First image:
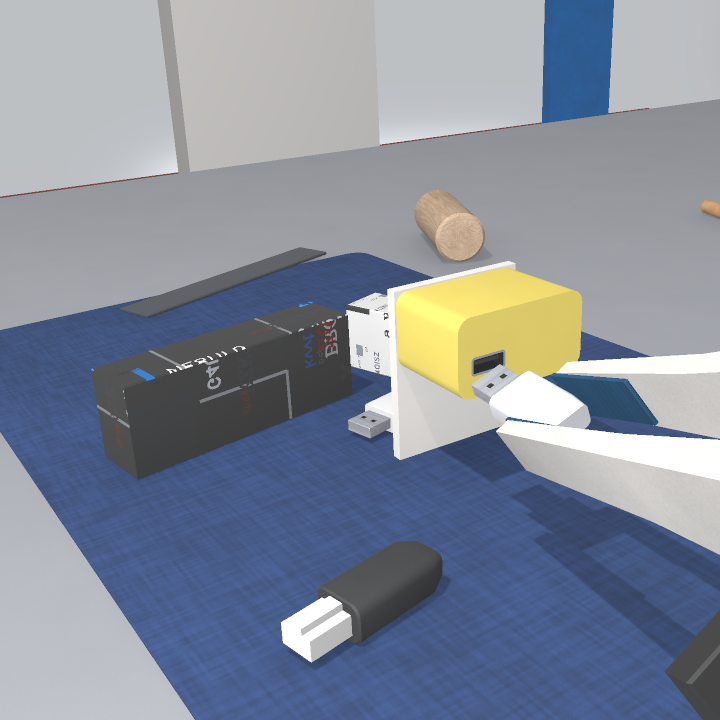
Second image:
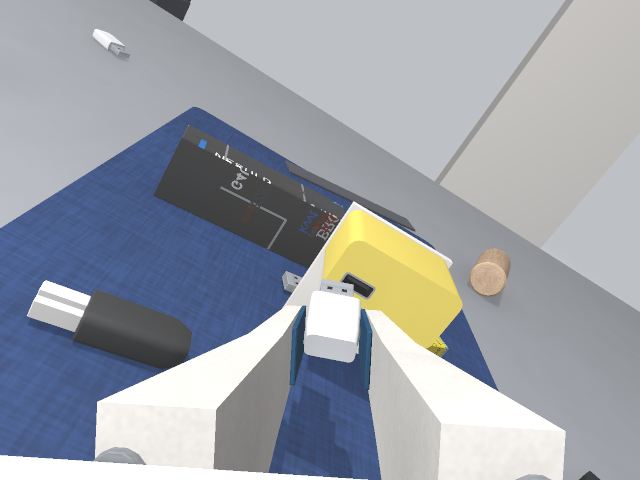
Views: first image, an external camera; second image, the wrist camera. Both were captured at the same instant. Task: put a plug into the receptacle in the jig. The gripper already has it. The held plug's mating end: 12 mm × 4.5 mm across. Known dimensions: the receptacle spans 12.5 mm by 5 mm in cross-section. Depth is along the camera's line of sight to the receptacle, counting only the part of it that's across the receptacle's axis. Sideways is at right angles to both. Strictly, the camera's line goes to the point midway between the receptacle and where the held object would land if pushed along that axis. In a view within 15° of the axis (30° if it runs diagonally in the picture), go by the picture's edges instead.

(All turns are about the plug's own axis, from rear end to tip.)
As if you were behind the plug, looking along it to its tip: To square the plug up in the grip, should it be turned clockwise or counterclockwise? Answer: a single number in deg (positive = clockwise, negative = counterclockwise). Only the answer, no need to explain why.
-8
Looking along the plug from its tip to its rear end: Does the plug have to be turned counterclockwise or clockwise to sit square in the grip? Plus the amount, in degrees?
Clockwise, 8 degrees
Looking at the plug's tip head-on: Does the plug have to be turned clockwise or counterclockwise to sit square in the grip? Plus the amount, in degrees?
Clockwise, 8 degrees
